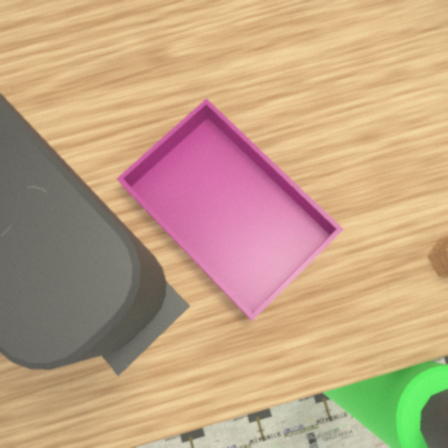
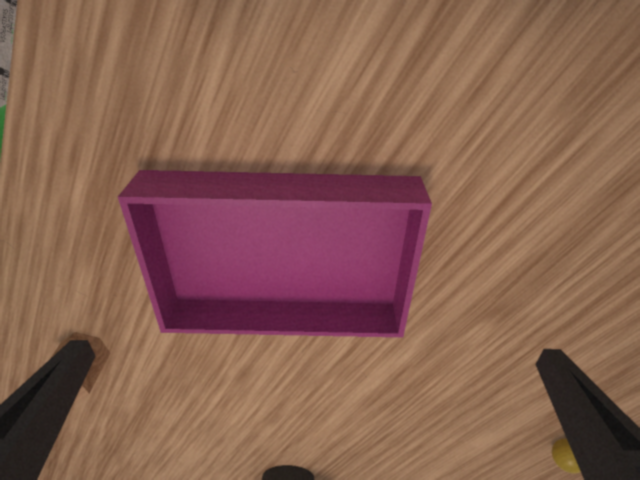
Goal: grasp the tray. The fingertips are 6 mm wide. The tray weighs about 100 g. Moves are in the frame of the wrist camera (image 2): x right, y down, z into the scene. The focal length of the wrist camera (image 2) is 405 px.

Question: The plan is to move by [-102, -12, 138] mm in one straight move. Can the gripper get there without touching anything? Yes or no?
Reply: Yes

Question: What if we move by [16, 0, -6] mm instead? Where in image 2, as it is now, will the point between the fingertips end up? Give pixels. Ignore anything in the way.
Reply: [389, 361]

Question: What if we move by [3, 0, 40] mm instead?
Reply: [324, 319]

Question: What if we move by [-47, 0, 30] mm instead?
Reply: [165, 325]

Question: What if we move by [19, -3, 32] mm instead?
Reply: [377, 313]

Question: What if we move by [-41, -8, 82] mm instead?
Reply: [224, 282]

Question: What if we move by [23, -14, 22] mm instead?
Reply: [397, 281]

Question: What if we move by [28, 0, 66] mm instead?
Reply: [387, 306]

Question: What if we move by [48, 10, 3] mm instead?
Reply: [512, 390]
